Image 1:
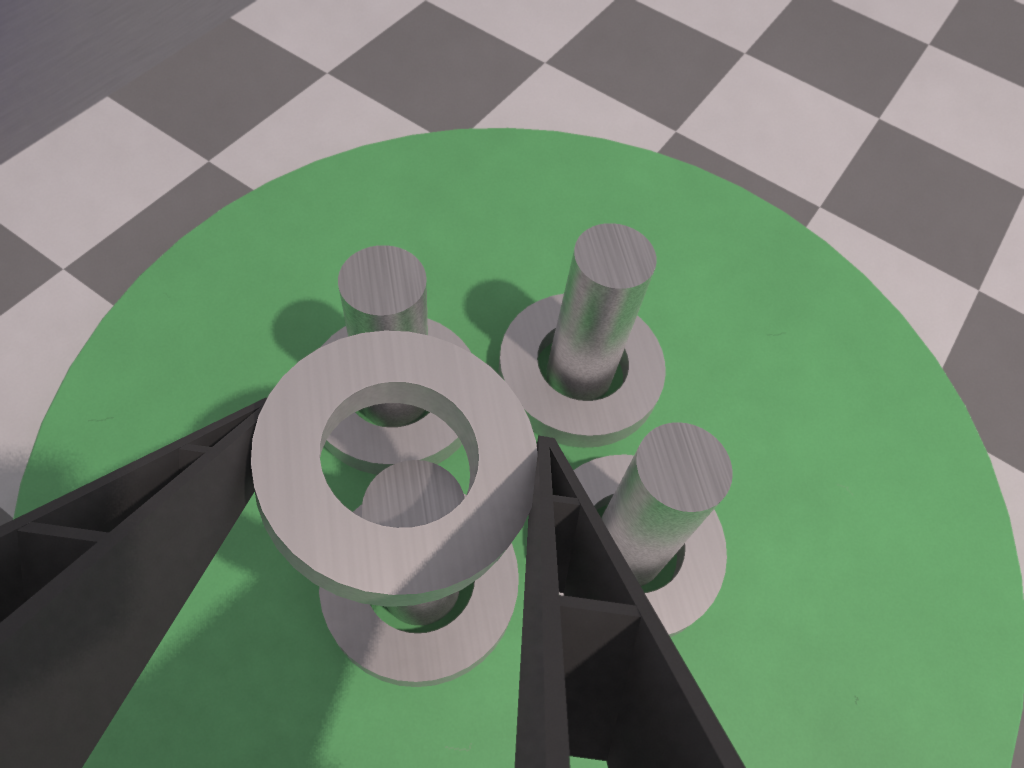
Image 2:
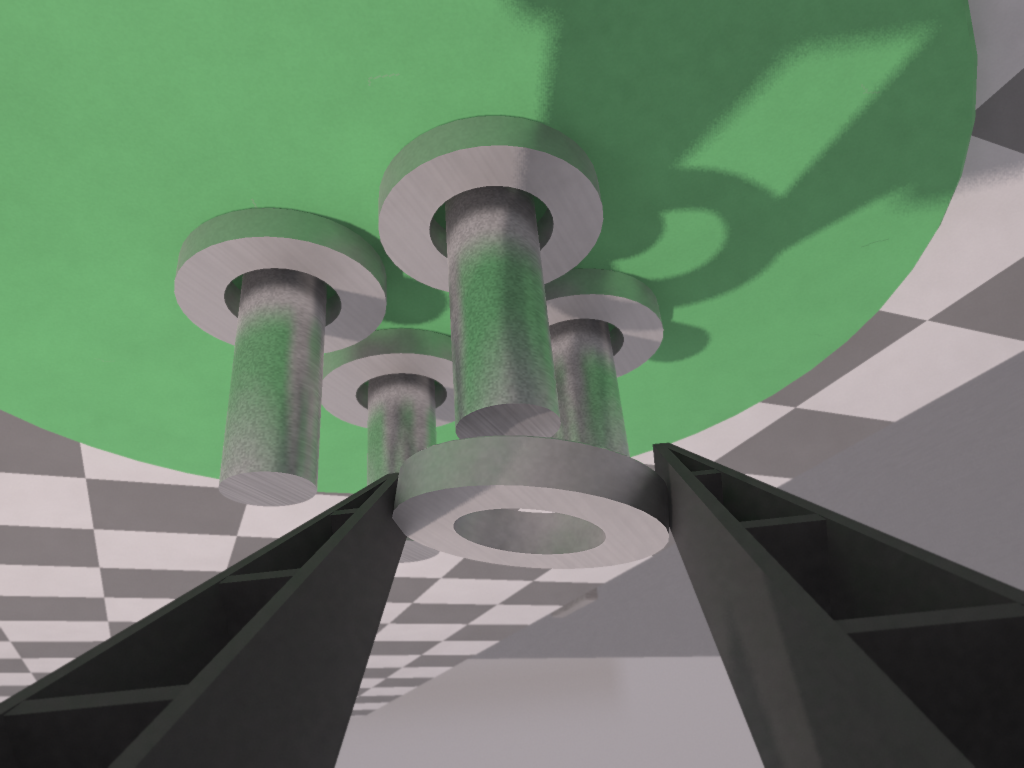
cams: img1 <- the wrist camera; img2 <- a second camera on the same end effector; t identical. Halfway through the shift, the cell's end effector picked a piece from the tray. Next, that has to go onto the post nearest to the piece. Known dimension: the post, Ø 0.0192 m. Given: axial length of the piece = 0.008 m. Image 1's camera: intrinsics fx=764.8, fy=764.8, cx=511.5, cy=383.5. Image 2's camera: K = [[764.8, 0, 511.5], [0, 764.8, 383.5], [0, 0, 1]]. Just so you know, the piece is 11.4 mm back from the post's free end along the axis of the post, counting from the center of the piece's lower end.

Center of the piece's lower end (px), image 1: (396, 469)
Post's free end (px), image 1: (414, 507)
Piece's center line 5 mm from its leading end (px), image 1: (399, 458)
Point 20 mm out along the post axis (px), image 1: (410, 463)
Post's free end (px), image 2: (508, 427)
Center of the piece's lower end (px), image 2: (532, 489)
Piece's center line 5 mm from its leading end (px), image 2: (530, 516)
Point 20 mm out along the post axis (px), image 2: (517, 534)
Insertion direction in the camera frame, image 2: [-0.08, -0.87, 0.48]
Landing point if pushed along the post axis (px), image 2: (526, 430)
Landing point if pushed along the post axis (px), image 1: (399, 494)

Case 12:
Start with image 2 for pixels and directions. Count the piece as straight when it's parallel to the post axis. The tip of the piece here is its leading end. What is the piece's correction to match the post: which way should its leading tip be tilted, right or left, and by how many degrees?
Left, 9 degrees

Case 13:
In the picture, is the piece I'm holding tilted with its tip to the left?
No

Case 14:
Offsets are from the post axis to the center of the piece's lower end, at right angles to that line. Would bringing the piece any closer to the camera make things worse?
No

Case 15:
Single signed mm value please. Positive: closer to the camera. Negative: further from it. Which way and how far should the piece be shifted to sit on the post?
2

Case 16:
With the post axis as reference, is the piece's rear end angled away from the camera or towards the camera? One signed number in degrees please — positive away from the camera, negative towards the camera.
+1

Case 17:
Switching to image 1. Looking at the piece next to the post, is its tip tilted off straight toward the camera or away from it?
Its tip is tilted off away from the camera.
